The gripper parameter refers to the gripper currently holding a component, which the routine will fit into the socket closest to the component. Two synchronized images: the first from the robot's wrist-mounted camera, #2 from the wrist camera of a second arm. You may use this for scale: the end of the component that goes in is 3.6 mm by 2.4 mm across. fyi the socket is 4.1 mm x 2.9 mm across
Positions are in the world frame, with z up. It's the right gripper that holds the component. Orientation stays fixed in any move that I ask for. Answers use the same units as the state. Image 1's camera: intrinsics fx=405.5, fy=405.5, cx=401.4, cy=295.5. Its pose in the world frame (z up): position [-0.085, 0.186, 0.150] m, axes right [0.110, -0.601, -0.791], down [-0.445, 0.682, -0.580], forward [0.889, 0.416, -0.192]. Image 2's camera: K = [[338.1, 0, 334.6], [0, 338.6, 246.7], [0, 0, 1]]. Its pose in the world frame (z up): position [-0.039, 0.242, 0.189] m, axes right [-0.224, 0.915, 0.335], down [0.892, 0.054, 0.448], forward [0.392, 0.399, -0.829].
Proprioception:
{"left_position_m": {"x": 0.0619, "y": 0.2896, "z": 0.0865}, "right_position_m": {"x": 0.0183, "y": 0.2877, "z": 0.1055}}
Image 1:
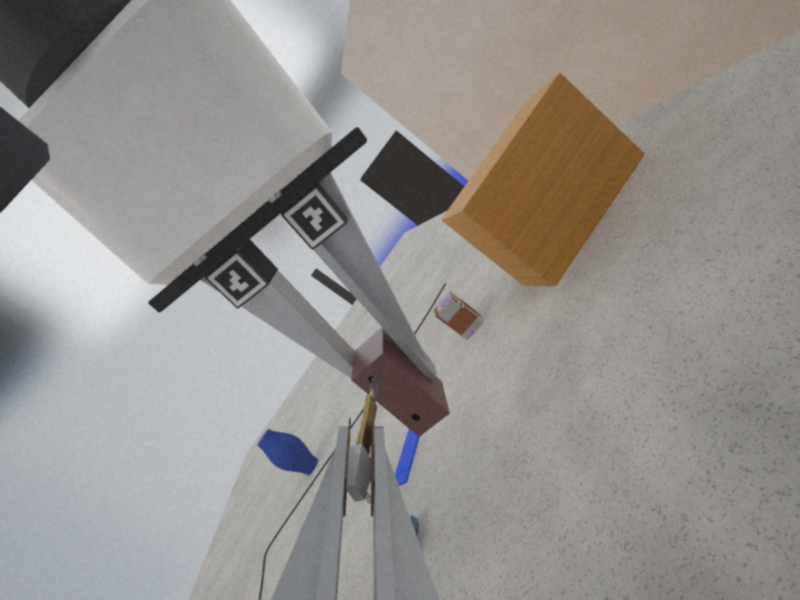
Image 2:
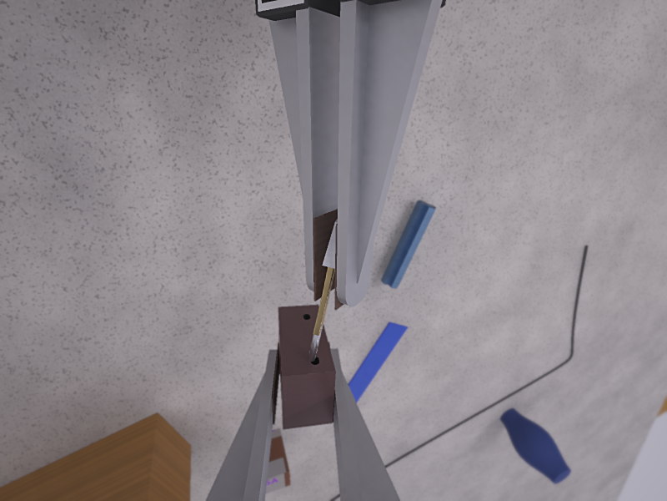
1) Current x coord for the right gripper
0.0183
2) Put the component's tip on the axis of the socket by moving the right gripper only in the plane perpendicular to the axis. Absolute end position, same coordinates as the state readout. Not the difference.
{"x": 0.0181, "y": 0.2885, "z": 0.1065}
